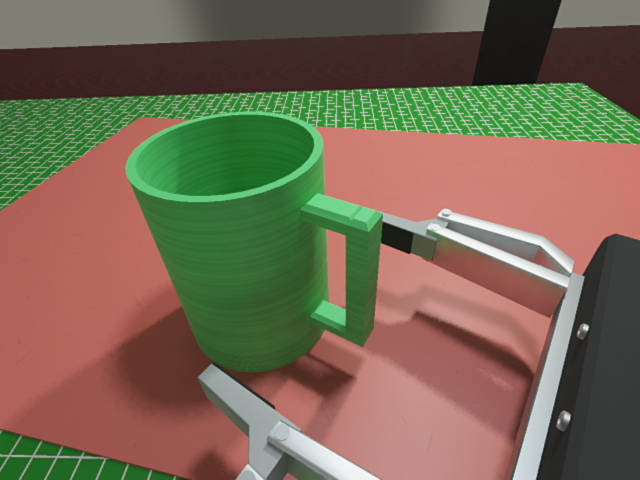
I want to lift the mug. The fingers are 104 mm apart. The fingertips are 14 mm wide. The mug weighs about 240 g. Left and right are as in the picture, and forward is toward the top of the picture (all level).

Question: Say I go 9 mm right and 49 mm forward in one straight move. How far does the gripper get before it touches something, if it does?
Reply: About 28 mm
